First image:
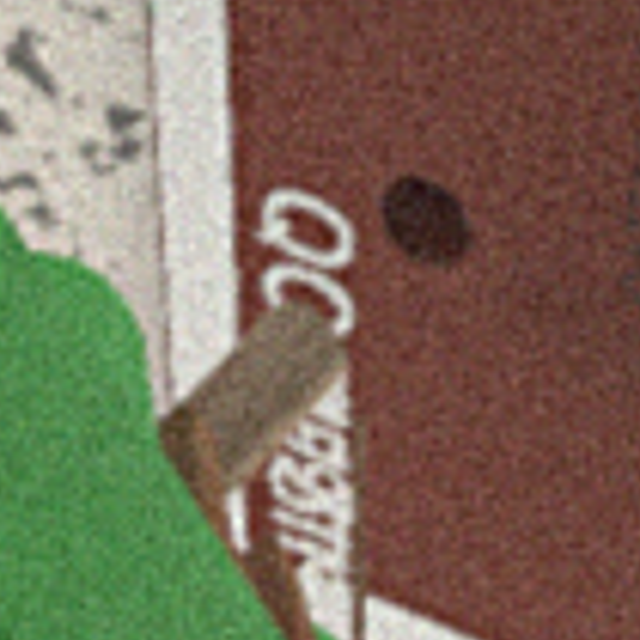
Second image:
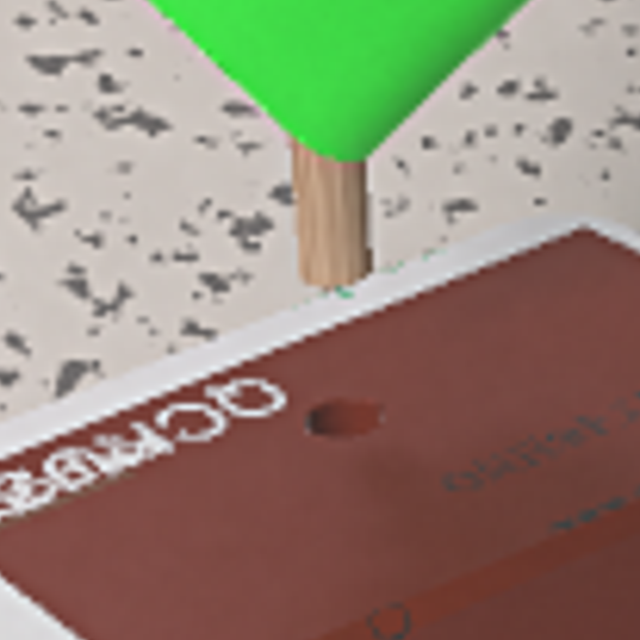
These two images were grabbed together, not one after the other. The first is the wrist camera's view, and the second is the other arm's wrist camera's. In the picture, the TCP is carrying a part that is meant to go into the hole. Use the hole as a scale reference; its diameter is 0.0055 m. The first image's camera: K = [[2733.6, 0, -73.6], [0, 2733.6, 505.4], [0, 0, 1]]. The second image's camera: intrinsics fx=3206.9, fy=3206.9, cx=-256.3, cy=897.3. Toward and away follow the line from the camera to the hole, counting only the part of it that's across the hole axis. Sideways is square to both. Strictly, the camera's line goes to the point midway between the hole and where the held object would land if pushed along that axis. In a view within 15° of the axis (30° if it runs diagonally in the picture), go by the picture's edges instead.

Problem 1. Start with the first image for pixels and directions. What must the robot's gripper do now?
It's lined up and straight, so push it straight in.
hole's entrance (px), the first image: (423, 220)
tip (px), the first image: (306, 344)
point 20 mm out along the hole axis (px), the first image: (210, 445)
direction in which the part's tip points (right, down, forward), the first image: [0.62, -0.59, 0.53]
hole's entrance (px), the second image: (344, 417)
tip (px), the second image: (335, 271)
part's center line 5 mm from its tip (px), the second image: (331, 204)
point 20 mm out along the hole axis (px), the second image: (329, 154)
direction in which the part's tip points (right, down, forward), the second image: [0.16, 0.80, 0.57]
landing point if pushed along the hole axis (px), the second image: (344, 417)
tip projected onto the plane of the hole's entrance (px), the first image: (422, 221)
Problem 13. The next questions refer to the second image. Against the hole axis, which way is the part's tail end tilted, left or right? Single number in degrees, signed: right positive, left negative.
0
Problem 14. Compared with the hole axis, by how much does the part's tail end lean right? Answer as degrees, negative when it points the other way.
0
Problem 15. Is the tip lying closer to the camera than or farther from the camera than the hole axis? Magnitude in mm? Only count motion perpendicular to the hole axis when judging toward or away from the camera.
0.0 mm
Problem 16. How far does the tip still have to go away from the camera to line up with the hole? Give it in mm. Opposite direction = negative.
0.0
